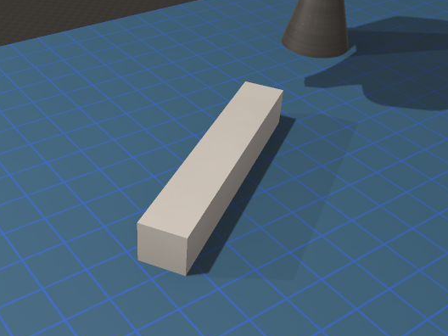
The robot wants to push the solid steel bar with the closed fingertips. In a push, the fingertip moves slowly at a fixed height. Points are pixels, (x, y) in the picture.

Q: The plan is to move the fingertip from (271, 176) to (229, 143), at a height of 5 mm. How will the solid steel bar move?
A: It slides, and turns counterclockwise by about 20° (seen from above).

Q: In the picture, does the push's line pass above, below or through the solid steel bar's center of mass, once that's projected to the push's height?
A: Above it
